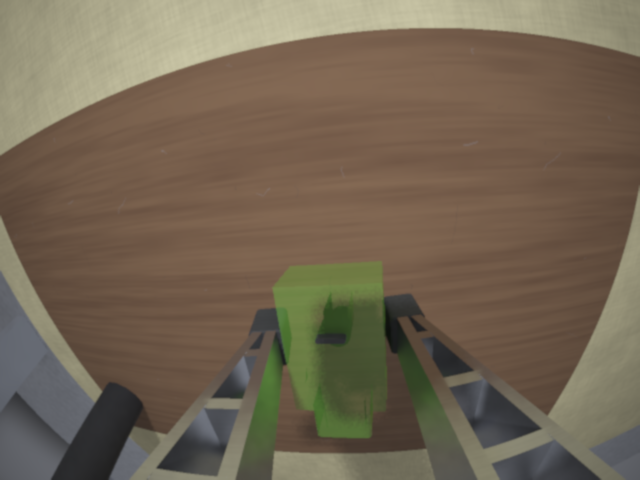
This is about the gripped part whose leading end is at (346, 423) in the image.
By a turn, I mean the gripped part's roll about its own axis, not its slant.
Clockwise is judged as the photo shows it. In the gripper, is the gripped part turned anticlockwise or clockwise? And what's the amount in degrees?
clockwise, 10.3°
